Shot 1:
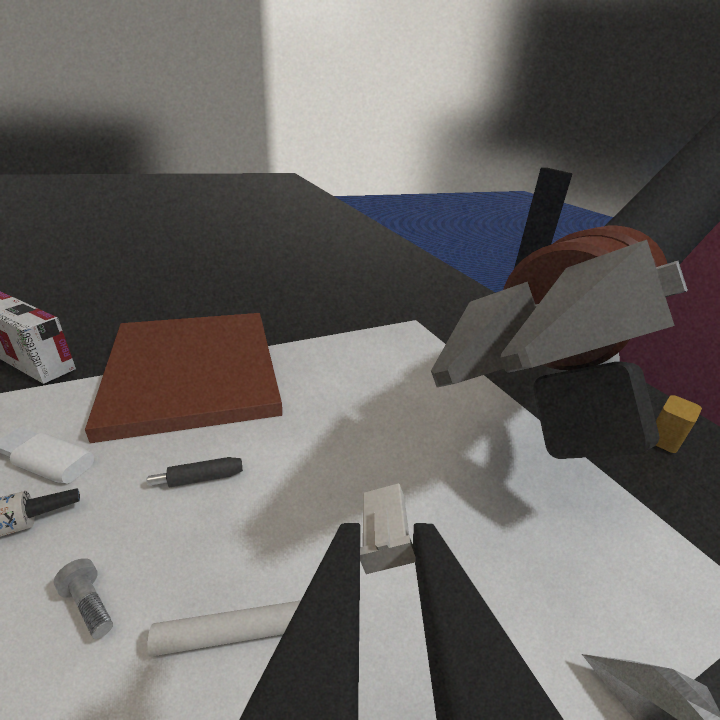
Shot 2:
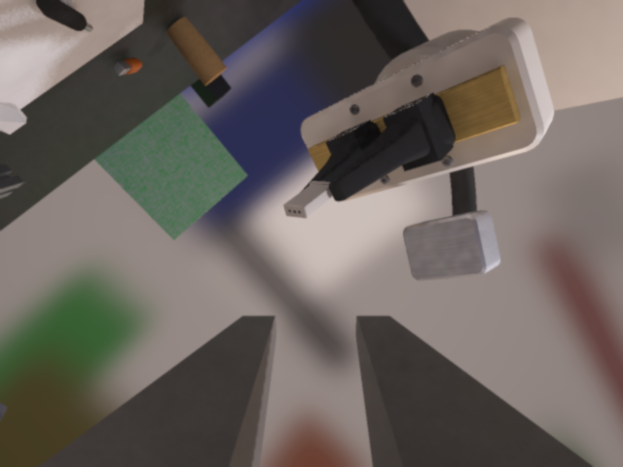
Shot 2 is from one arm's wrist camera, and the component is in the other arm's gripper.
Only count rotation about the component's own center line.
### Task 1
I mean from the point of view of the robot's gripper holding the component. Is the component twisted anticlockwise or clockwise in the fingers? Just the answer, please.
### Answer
anticlockwise
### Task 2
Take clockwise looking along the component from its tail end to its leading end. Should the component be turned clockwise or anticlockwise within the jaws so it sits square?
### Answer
clockwise
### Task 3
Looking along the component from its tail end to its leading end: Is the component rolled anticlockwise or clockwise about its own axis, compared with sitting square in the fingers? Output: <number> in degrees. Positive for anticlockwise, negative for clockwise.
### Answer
18
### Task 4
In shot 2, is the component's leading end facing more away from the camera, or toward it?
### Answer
toward
